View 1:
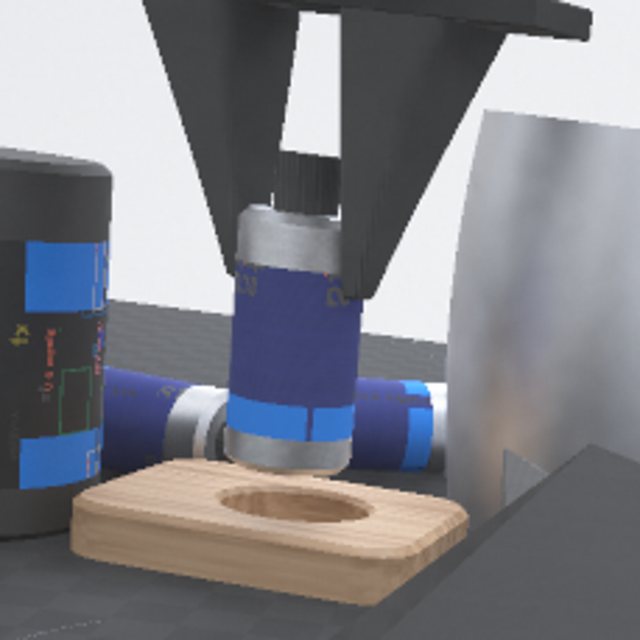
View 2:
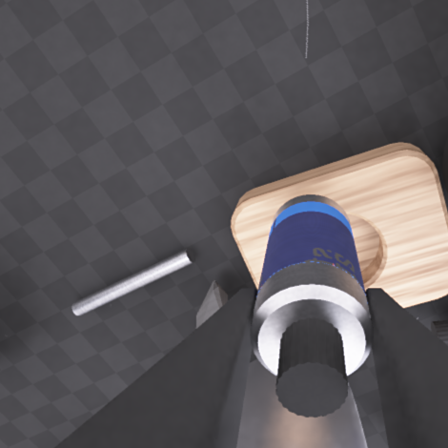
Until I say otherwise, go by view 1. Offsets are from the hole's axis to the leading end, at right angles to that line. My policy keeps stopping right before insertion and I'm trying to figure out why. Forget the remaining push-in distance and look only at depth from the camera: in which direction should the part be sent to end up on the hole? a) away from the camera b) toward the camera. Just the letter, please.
a
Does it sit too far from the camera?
No.
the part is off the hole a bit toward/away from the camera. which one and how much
toward, 20.5 mm
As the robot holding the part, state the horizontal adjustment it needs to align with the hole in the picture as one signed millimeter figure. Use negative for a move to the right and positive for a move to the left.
-2.6 mm
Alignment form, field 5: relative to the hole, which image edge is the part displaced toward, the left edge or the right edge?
Left edge
